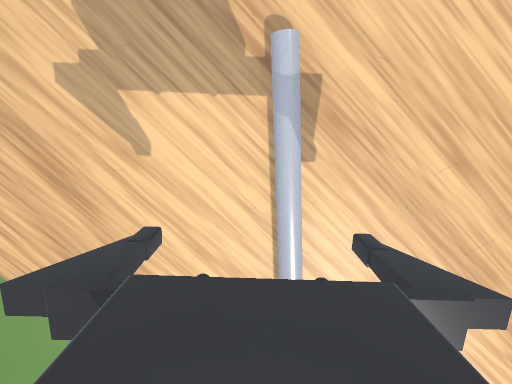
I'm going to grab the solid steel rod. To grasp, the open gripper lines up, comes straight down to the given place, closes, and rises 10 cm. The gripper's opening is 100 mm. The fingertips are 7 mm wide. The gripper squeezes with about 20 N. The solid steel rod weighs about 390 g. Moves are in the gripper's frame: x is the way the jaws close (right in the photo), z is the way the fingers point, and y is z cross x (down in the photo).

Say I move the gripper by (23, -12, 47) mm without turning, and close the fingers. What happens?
It's held firmly, and lifts cleanly.

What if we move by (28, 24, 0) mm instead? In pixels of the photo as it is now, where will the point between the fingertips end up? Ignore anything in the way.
(307, 281)
